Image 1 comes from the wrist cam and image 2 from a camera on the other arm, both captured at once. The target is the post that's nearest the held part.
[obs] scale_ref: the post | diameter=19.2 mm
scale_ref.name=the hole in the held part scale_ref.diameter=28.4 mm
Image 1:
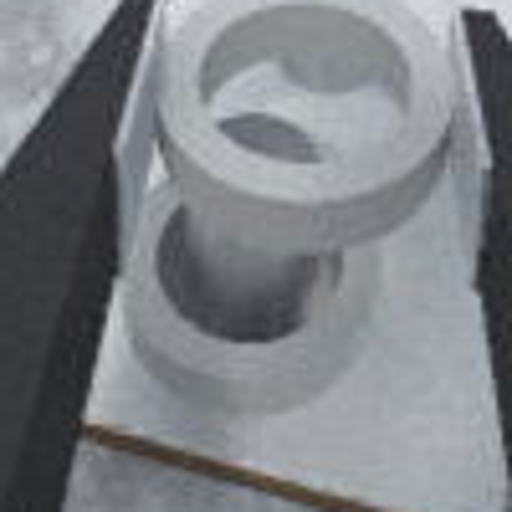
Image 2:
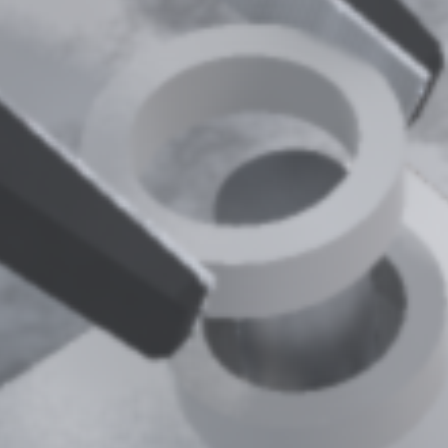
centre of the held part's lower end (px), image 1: (303, 132)
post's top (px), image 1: (254, 168)
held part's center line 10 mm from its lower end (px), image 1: (305, 82)
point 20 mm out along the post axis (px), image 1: (259, 76)
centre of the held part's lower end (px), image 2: (249, 194)
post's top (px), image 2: (287, 203)
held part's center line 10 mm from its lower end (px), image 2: (244, 142)
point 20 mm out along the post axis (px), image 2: (270, 100)
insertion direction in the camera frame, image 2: [-0.01, 0.69, 0.72]
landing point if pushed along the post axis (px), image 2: (256, 236)
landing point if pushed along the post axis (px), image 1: (300, 168)
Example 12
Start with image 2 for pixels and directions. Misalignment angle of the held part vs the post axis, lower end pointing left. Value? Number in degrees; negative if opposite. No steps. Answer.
+3.4
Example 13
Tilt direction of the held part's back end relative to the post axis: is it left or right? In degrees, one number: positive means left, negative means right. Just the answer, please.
-3.4
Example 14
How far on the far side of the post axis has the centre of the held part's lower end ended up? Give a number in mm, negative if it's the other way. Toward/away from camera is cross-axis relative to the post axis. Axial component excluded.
-4.6
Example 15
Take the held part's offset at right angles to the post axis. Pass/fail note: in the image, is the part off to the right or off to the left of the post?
Off to the left
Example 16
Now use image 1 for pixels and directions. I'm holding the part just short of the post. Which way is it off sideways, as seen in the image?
Right.
